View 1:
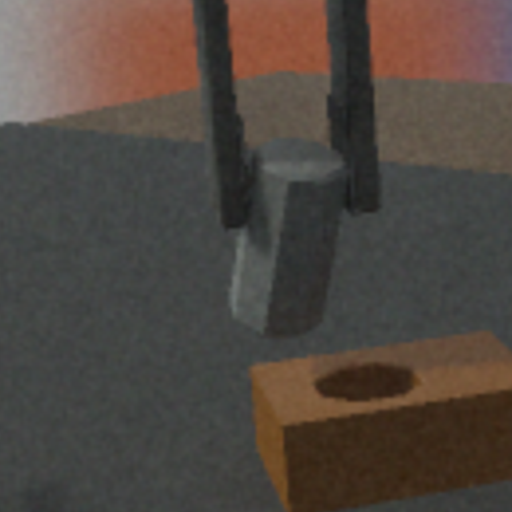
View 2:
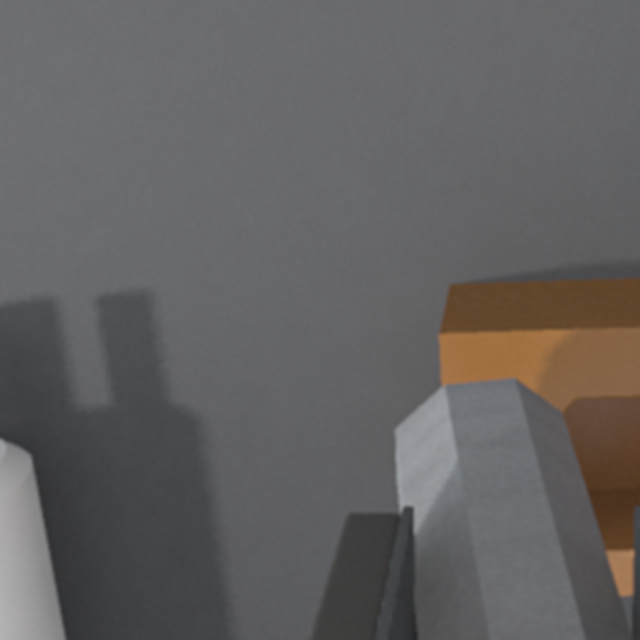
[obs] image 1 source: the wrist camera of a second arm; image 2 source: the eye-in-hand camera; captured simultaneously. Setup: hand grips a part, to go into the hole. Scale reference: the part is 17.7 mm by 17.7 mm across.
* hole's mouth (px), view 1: (367, 381)
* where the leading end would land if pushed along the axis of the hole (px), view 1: (279, 374)
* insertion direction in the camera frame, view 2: [0.00, -0.20, 0.98]

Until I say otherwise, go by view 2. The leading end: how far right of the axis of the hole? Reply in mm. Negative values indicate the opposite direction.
-15.3

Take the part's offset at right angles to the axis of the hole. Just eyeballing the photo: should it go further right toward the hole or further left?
It should go further right.
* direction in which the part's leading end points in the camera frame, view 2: [-0.18, -0.45, 0.87]
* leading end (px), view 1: (274, 315)
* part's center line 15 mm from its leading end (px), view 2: (500, 548)
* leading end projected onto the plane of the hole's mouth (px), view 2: (482, 392)
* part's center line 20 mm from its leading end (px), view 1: (289, 228)
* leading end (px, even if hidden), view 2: (478, 440)
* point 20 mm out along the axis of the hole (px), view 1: (361, 283)
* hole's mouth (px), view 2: (614, 478)

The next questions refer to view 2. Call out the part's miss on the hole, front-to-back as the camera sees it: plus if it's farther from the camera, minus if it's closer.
-11.8 mm

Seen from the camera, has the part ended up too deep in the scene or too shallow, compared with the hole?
Too shallow
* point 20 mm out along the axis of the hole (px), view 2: (630, 573)
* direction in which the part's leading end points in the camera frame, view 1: [-0.18, 0.89, 0.42]

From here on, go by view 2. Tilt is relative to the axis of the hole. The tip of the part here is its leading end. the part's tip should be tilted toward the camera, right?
no

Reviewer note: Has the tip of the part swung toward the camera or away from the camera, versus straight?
The tip has swung 17° toward the camera.

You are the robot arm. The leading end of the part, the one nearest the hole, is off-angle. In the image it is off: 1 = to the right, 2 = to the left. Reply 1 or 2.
2

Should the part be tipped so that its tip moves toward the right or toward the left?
Its tip should move toward the right.

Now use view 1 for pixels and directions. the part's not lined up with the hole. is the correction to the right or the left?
to the right

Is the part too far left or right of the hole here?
left

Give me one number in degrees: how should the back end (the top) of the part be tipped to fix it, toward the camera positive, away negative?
-14°
